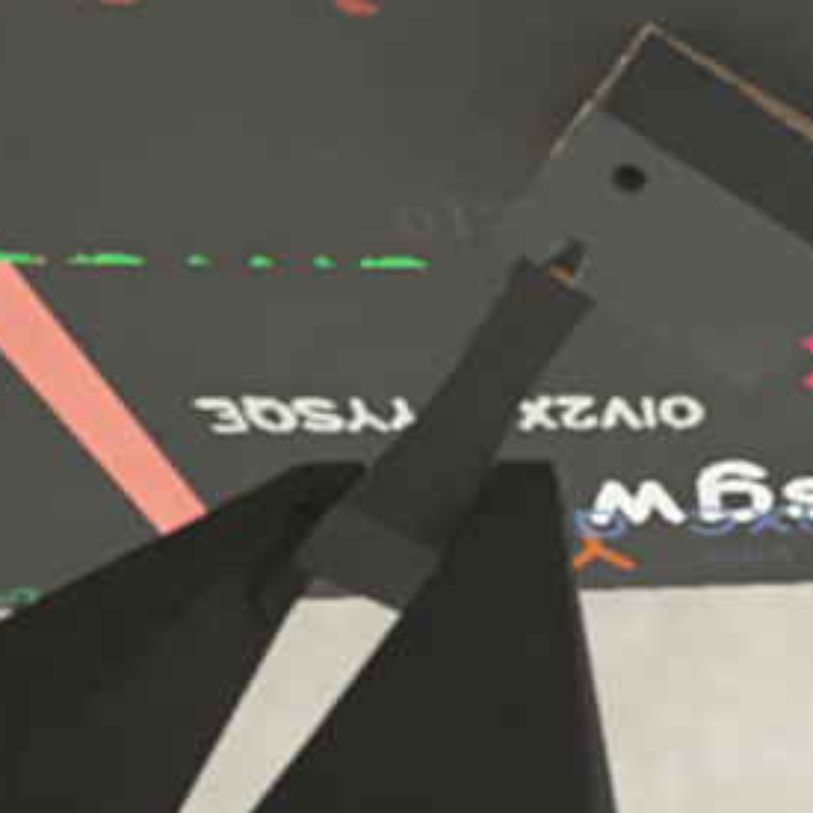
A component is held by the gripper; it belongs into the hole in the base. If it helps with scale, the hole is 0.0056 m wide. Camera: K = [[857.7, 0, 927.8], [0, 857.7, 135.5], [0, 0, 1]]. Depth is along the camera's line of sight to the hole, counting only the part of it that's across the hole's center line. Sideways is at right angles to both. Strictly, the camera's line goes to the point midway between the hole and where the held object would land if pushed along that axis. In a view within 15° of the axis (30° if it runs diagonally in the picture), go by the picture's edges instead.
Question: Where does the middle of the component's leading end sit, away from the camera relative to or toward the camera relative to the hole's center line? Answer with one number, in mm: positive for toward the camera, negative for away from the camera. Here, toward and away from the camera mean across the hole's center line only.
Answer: 0.1
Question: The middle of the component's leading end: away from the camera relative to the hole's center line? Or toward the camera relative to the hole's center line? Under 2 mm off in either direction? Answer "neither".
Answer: neither
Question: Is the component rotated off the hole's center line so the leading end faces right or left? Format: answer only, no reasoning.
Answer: Right
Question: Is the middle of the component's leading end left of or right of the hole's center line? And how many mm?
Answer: 2.2 mm left
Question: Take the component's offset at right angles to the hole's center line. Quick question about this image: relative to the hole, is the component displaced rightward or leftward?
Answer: It's displaced leftward.
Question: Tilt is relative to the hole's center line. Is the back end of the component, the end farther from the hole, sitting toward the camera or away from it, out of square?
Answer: Toward the camera
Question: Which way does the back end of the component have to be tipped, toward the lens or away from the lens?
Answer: Away from the lens
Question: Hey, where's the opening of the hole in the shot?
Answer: (628, 179)
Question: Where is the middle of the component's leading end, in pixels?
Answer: (574, 250)
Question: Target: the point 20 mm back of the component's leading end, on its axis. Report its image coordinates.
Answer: (513, 343)
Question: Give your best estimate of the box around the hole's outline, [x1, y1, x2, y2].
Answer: [611, 164, 646, 193]
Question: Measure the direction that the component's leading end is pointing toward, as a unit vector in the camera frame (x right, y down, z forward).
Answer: [-0.01, -0.43, 0.90]
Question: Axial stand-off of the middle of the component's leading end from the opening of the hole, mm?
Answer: 18.6 mm
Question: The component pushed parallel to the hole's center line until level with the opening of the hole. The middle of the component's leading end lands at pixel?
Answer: (615, 172)
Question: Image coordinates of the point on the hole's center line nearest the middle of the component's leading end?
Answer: (588, 257)
